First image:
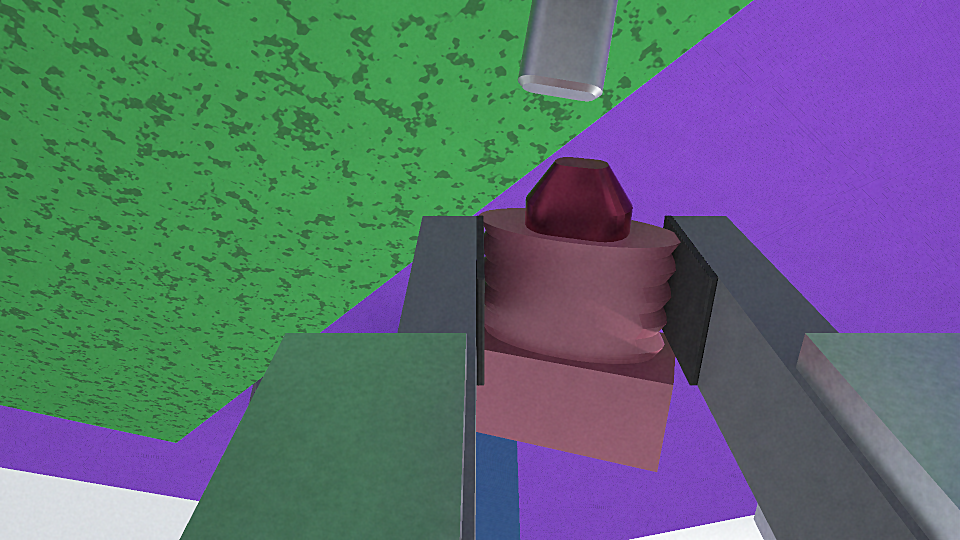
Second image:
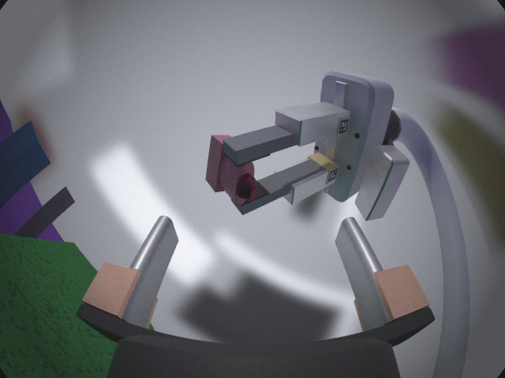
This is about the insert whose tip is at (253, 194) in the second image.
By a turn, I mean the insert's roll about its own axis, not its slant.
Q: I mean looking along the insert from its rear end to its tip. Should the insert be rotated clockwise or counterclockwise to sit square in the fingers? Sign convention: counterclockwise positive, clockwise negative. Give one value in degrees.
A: -18
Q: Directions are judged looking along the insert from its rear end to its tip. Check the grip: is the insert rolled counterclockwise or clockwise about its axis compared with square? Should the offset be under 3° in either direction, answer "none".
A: counterclockwise
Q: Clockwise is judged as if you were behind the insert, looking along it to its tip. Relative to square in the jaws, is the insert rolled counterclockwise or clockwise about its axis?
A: counterclockwise
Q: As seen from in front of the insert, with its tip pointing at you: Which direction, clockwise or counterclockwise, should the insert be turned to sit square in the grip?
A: counterclockwise
